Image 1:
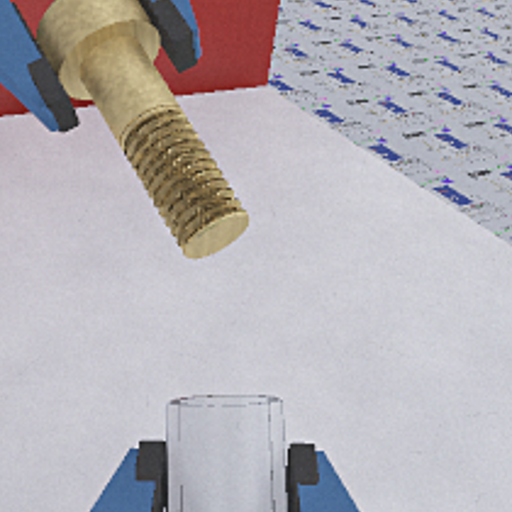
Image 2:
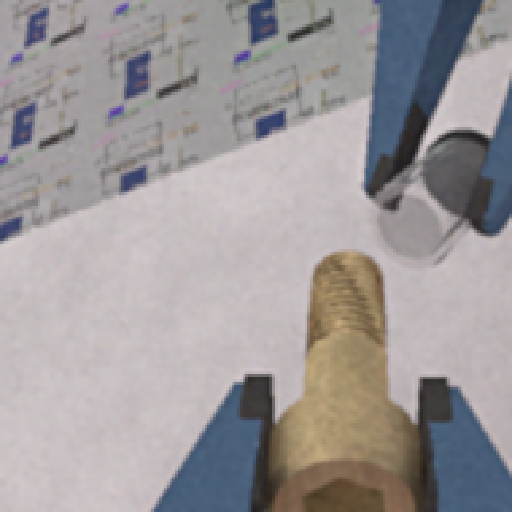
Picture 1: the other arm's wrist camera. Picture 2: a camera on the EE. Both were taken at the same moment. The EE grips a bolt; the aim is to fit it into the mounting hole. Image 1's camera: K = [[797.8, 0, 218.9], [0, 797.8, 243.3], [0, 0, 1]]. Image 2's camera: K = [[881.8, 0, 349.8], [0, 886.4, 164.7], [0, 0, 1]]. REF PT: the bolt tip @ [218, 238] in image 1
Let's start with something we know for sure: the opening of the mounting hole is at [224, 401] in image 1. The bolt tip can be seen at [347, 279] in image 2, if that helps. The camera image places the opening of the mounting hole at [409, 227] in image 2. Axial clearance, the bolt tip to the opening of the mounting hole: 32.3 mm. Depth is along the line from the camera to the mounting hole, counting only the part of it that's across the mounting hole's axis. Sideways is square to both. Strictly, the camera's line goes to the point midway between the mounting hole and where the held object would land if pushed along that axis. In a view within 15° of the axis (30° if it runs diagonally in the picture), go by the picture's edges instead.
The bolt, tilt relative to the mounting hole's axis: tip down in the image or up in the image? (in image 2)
Up
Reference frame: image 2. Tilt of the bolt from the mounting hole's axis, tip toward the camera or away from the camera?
Away
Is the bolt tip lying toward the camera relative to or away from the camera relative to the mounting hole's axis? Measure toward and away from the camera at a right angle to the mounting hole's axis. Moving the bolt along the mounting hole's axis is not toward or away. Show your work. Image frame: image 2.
Image 2: tip at [347, 279], mounting hole at [409, 227]
Image 1: tip at [218, 238], mounting hole at [224, 401]
Let g be the gap along the axis, d the offset away from image 2's camera, and s the offset downward in image 2
s ≈ -0.8 mm
In image 2 it looks 17.3 mm out along the axis: 0.58 g + 0.82 d = 17.3
In image 1 it looks 32.3 mm out along the axis: 1.0 g - 0.08 d - 0.06 s = 32.3
Solving: g = 32.1 mm, d = -1.6 mm
Answer: Toward
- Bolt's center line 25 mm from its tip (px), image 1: [160, 143]
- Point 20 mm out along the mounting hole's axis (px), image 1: [221, 299]
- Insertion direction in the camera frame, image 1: [0.02, 0.96, -0.29]
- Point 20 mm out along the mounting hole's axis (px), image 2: [372, 261]
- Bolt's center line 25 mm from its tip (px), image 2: [346, 354]
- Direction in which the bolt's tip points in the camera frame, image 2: [0.01, -0.45, 0.89]
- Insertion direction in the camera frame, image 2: [0.48, -0.33, 0.81]
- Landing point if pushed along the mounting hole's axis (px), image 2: [410, 221]
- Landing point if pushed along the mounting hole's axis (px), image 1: [222, 400]
